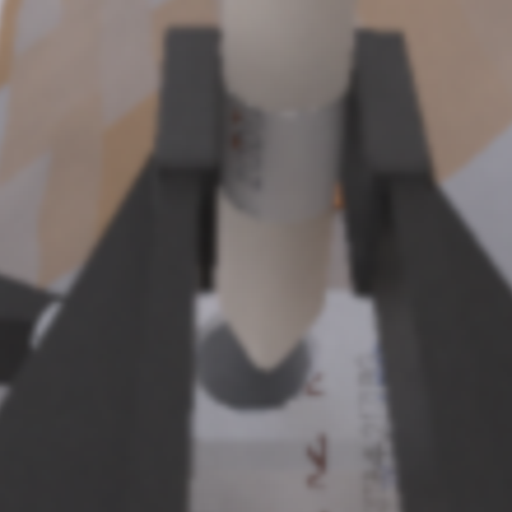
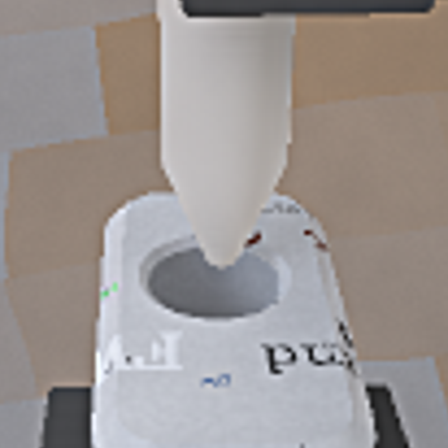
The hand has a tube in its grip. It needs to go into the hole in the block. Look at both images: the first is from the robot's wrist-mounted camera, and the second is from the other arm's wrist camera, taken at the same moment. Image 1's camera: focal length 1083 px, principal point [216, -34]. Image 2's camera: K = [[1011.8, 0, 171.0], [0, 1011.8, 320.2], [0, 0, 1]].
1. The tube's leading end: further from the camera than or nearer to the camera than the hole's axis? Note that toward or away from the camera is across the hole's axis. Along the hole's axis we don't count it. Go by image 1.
nearer

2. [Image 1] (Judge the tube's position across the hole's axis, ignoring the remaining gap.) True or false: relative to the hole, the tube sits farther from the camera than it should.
False

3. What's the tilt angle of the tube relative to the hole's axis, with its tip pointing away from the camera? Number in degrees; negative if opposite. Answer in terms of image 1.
0

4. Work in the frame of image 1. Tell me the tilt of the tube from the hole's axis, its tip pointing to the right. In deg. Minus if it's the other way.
-5
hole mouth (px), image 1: [252, 356]
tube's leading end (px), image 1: [266, 357]
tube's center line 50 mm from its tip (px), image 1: [289, 11]
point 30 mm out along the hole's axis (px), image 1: [238, 170]
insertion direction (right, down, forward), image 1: [0.07, 0.84, 0.54]
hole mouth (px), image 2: [214, 274]
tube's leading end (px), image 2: [221, 259]
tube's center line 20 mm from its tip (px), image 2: [226, 72]
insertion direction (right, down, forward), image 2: [0.00, 0.81, 0.59]
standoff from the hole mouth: 0.7 mm
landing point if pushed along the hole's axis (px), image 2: [221, 265]
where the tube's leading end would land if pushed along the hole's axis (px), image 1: [266, 361]
